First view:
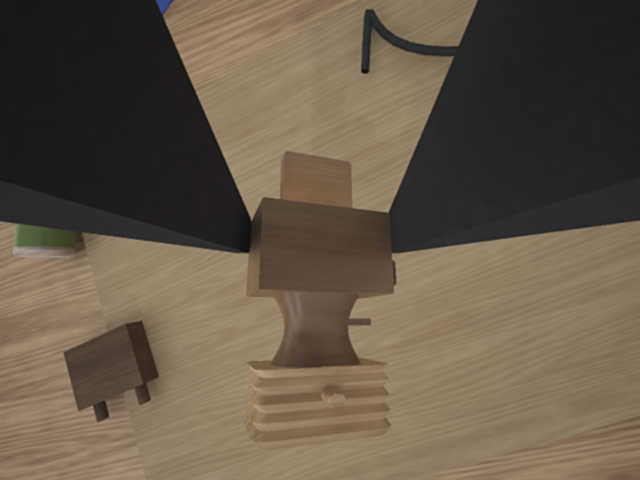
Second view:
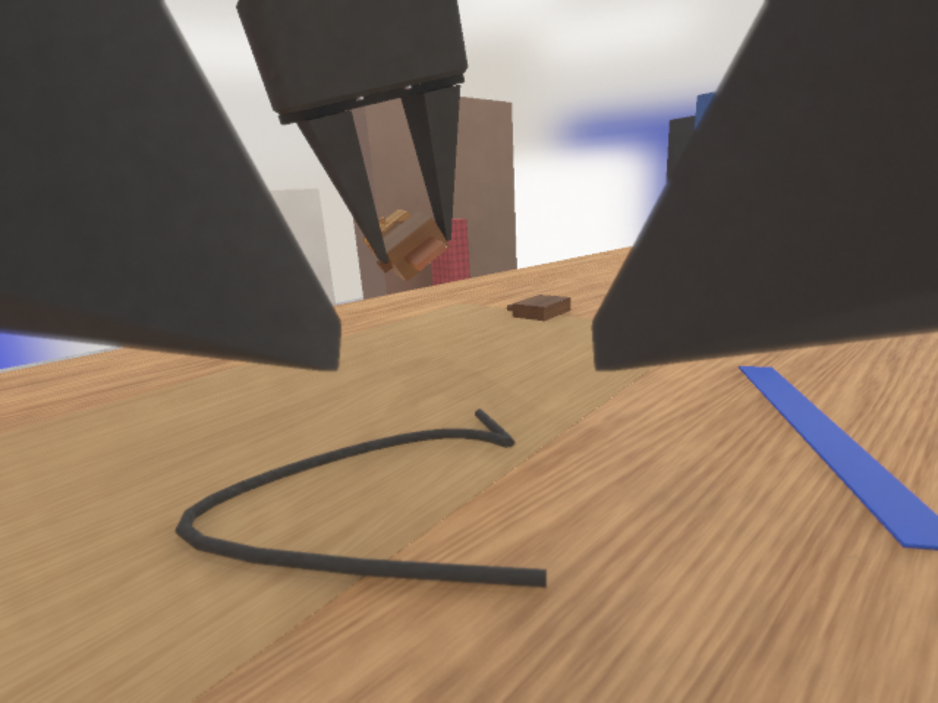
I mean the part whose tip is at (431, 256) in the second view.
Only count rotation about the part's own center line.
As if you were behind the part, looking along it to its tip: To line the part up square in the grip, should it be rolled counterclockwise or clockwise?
Counterclockwise
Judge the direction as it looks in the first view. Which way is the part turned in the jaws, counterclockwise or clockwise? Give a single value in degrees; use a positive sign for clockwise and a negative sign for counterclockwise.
19
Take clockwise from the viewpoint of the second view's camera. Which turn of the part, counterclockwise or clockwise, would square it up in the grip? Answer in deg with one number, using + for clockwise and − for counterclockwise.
19
